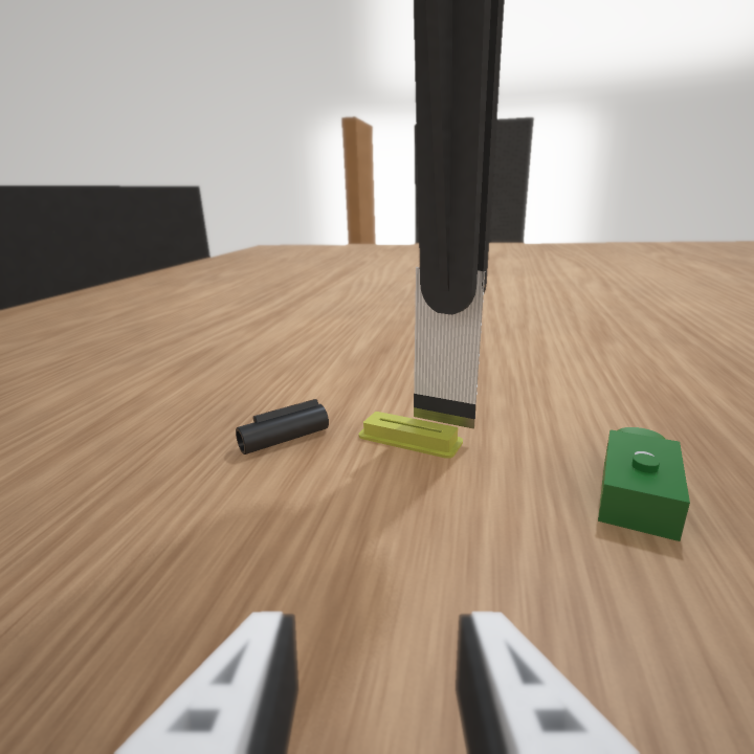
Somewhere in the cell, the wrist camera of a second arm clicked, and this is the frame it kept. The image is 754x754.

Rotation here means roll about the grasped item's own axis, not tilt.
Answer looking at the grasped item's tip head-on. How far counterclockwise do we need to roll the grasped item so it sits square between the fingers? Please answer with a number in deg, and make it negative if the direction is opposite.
12.5
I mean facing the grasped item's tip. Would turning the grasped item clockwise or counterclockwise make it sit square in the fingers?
Counterclockwise
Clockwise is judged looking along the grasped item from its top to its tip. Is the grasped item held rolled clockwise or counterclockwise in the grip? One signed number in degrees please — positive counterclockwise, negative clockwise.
12.5
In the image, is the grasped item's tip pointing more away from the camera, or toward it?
Away
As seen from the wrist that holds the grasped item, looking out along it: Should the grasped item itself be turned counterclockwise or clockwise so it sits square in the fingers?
Clockwise
